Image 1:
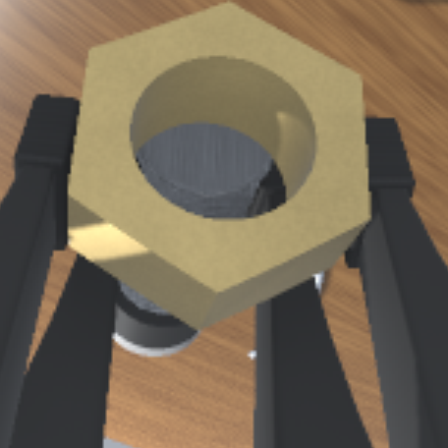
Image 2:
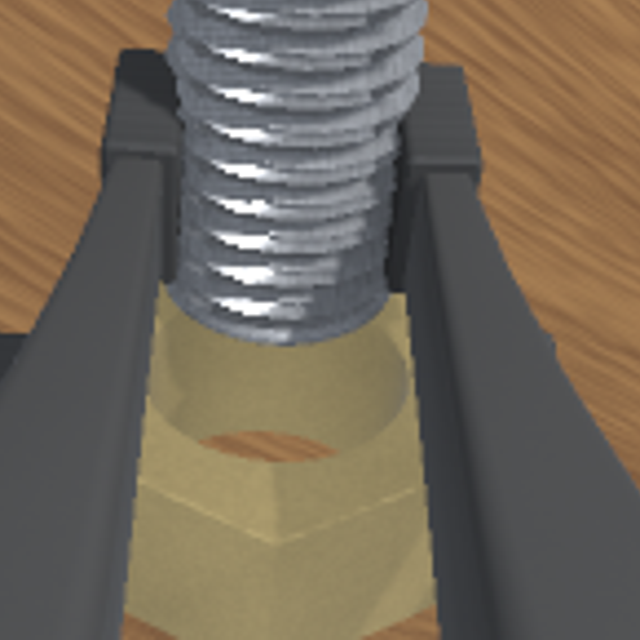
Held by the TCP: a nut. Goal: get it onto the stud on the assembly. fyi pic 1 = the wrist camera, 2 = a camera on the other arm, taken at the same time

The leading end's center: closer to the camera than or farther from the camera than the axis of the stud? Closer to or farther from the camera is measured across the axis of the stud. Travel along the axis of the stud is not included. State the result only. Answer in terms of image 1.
closer

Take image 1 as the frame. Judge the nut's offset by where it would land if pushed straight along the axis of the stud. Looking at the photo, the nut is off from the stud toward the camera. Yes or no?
Yes

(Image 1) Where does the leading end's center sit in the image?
[205, 193]

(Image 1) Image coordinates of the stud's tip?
[207, 127]

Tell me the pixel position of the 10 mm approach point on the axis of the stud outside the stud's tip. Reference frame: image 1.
[215, 98]

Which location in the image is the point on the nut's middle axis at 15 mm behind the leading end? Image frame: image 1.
[219, 151]

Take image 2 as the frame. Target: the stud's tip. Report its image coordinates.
[277, 279]

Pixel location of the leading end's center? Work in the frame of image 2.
[275, 371]

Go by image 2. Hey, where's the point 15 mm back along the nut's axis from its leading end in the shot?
[266, 476]

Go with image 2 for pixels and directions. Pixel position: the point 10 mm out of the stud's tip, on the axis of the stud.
[271, 353]

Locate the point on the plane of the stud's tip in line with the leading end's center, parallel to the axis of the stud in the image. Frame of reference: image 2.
[276, 356]

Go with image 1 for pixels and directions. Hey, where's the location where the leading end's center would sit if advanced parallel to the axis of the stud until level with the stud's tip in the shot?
[204, 197]

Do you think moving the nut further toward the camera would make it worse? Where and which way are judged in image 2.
Yes

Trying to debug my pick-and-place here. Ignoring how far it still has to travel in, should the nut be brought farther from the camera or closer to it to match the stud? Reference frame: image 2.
Farther
